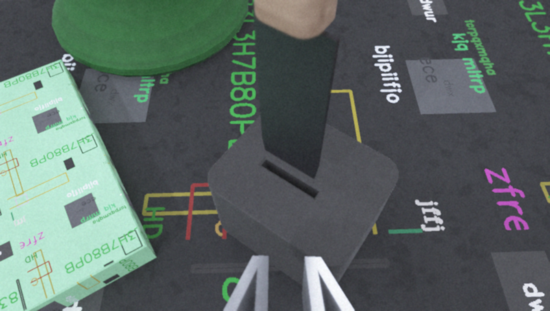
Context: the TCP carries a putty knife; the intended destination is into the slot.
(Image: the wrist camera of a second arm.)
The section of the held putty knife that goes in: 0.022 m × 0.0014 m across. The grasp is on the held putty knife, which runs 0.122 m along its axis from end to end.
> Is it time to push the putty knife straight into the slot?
Yes. It's lined up and straight, so push it straight in.
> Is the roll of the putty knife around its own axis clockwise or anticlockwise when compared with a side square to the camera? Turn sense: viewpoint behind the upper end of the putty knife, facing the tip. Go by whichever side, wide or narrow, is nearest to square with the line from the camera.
Clockwise
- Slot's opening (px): [289, 177]
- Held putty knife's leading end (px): [289, 163]
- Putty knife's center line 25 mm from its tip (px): [291, 119]
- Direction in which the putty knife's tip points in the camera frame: [0.01, 0.53, 0.85]
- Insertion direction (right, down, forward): [0.01, 0.54, 0.84]
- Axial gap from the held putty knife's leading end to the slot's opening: 10.5 mm
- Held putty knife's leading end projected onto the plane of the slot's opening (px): [288, 178]
